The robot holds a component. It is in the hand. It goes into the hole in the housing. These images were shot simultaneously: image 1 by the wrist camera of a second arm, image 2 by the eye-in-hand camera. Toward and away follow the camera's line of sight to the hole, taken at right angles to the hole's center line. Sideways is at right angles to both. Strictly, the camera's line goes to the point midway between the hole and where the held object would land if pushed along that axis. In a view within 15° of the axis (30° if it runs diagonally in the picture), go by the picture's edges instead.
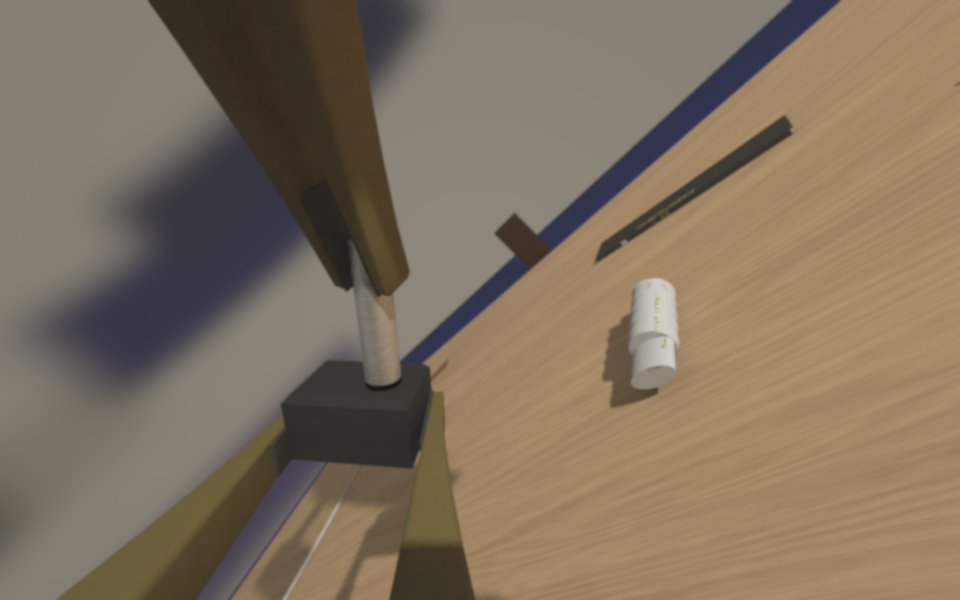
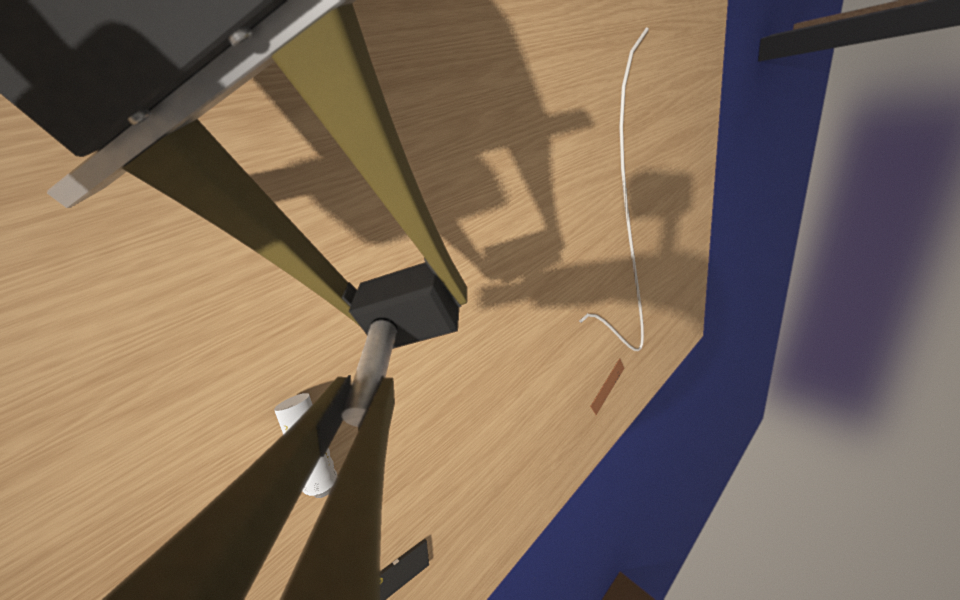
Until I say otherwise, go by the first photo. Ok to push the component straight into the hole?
Yes. It's lined up and straight, so guide it straight in.
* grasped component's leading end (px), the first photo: (383, 376)
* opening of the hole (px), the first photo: (383, 381)
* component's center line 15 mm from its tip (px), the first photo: (377, 321)
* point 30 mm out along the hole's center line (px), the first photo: (371, 267)
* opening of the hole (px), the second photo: (384, 327)
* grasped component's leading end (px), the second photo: (383, 330)
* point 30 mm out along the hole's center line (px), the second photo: (364, 398)
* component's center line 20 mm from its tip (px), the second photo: (370, 375)
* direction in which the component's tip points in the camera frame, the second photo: [0.00, -0.63, 0.78]
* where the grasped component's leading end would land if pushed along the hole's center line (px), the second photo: (384, 327)
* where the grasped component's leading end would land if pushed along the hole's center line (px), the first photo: (383, 381)
